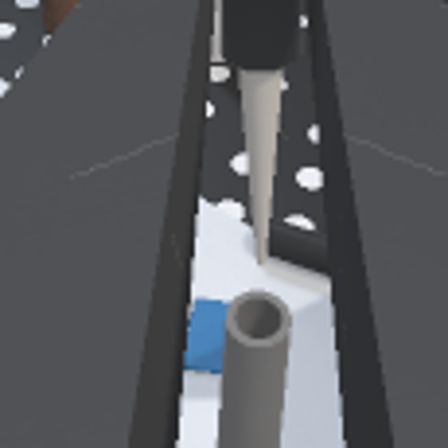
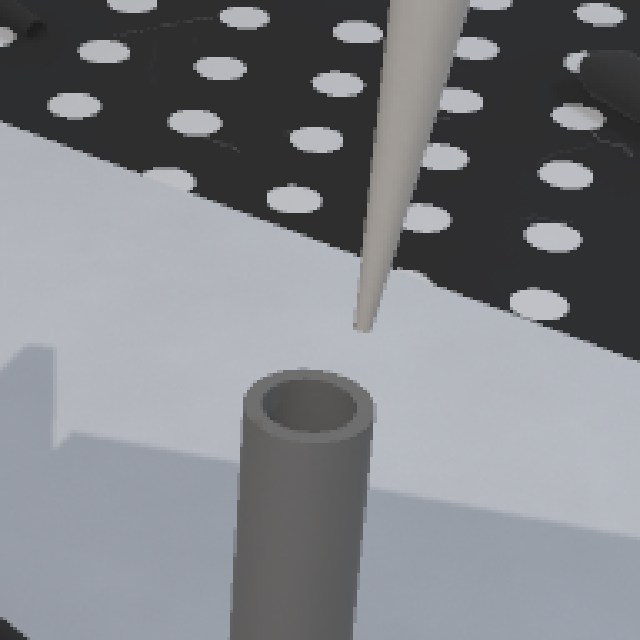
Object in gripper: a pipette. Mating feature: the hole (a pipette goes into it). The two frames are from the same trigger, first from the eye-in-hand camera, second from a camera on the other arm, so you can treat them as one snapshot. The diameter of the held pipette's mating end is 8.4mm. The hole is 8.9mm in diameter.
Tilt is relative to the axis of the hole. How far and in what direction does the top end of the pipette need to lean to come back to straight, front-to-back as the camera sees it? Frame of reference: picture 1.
6° toward the camera
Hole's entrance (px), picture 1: (258, 318)
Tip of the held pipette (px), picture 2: (362, 328)
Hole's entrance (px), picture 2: (309, 405)
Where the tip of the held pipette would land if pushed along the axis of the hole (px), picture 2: (355, 406)
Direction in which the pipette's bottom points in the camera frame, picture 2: [-0.15, 0.82, 0.55]
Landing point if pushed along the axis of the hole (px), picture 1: (258, 298)
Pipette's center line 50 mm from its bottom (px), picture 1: (261, 17)
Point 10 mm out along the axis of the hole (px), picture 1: (261, 276)

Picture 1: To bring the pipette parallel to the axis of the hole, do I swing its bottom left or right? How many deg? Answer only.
Left, 4°

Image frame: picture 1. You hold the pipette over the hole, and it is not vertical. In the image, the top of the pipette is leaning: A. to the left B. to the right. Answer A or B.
A

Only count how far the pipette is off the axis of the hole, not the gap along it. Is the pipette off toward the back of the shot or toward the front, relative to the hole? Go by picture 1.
Toward the back
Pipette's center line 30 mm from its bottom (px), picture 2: (425, 21)
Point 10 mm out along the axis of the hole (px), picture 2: (316, 314)
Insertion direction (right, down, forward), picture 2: [-0.05, 0.79, 0.61]
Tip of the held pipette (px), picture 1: (261, 262)

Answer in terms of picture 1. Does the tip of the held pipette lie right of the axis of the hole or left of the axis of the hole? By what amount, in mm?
Left, 0.3 mm

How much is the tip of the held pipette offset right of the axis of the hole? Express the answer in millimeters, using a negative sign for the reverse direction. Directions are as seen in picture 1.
-0.3

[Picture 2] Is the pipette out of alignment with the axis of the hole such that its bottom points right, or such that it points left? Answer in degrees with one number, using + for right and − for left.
-6

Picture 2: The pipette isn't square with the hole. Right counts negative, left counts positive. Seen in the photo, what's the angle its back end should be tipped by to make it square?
6°
